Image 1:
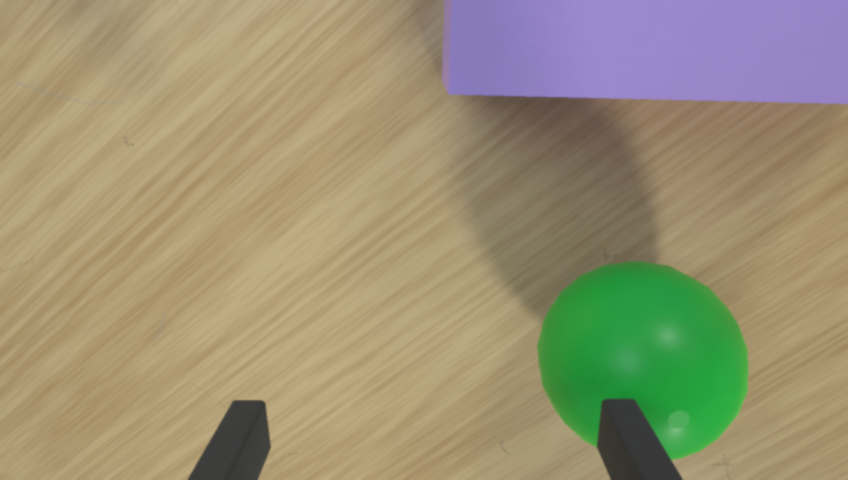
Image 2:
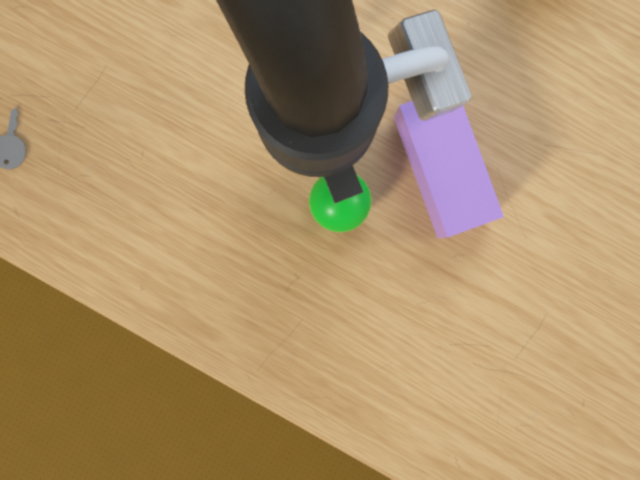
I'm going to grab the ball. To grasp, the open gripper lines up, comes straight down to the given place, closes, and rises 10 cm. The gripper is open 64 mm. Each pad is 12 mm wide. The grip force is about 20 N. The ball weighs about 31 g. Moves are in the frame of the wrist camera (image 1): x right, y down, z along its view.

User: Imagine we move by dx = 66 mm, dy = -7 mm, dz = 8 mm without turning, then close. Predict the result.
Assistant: A finger hits the ball on the way in.

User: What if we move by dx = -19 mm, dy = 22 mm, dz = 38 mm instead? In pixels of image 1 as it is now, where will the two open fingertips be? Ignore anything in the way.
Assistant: (240, 455) and (480, 454)
